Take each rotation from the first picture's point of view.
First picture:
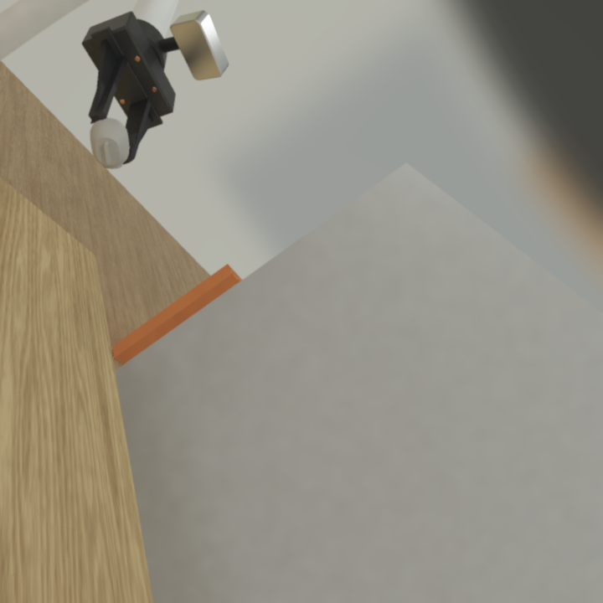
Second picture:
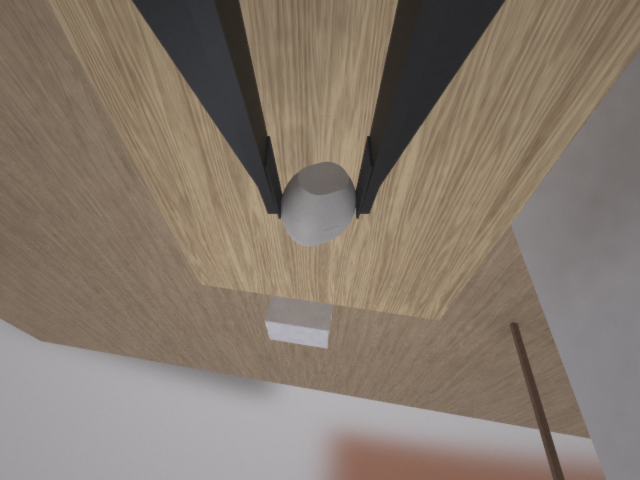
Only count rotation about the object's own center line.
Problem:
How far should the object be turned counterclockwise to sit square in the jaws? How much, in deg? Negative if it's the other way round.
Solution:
26.0
